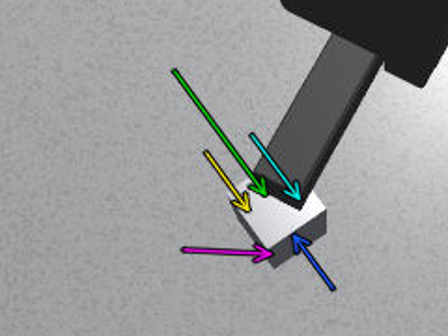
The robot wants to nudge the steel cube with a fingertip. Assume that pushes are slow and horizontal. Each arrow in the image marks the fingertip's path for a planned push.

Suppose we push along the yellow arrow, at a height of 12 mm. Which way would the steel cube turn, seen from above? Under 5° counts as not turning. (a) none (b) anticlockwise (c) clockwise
b

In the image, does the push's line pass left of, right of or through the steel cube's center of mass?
Left of it

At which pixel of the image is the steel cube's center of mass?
(279, 214)

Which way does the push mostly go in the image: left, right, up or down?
down

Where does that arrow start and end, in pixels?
From (206, 152) to (248, 210)
